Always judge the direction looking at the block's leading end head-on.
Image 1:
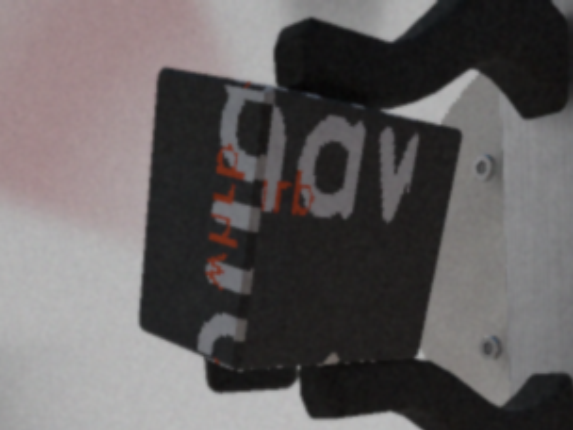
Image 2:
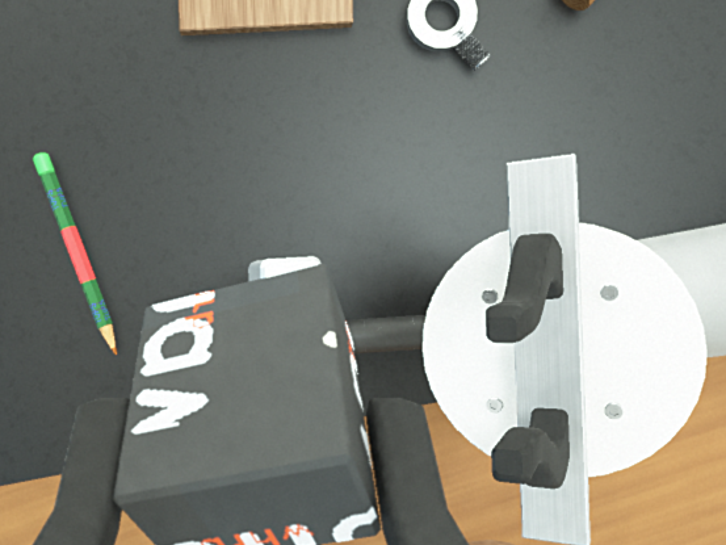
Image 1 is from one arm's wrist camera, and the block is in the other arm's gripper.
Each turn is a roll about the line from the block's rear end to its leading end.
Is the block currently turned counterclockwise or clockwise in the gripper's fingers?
clockwise

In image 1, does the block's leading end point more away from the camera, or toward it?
toward

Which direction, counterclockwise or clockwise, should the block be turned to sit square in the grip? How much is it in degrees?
counterclockwise, 18 degrees
